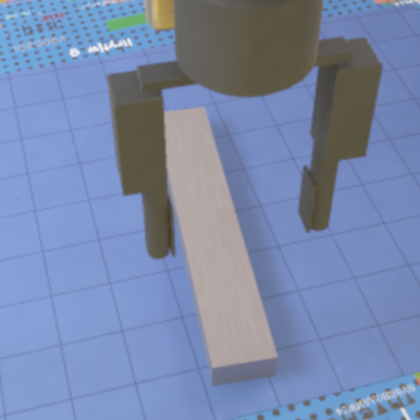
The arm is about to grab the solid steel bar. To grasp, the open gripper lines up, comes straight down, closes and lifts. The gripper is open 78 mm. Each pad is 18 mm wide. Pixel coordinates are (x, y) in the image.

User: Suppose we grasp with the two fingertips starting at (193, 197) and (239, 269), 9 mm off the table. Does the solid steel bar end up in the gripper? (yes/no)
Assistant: no
